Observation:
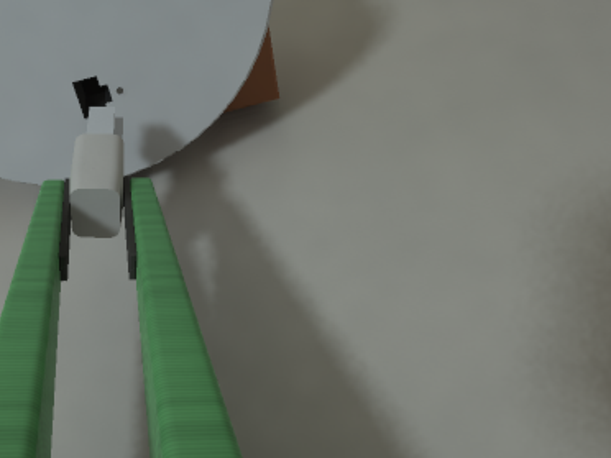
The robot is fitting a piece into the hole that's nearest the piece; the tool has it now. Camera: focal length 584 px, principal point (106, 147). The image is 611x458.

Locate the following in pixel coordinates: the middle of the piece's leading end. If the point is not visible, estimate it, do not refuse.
(102, 124)
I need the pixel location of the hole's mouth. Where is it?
(90, 98)
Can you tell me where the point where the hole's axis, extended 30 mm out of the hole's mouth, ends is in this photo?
(88, 152)
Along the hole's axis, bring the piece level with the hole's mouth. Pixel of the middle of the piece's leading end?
(102, 100)
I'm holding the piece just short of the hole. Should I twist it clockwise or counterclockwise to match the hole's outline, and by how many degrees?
Counterclockwise, 15 degrees.
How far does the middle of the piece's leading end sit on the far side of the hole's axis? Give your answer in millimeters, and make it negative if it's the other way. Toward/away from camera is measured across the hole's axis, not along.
1
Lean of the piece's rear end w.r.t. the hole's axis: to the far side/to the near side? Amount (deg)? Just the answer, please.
Far side, 5 deg
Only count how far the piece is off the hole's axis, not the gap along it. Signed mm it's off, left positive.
-3 mm
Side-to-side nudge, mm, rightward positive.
-3 mm
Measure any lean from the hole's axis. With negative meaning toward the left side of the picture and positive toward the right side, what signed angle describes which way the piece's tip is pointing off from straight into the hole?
+3°
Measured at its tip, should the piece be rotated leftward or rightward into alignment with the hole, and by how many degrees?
Leftward, 3°
